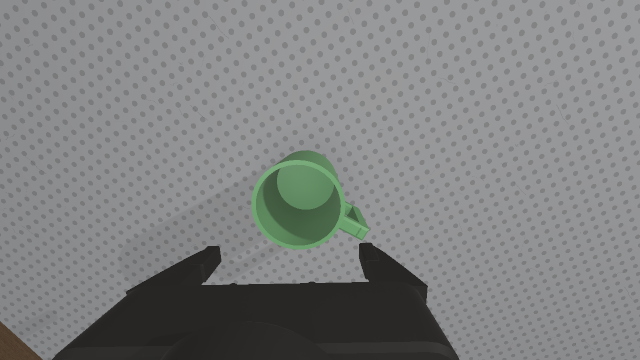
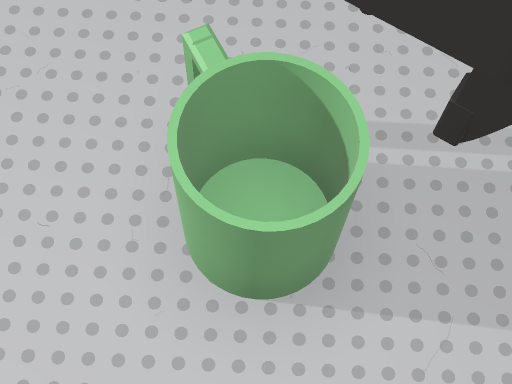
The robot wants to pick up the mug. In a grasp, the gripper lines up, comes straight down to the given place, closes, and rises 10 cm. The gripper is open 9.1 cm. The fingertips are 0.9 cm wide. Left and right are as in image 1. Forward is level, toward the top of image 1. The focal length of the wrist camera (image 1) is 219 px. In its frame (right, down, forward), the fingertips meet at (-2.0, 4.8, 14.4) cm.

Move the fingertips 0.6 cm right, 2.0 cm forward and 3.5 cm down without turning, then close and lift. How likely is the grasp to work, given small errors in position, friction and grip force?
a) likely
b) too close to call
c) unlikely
a
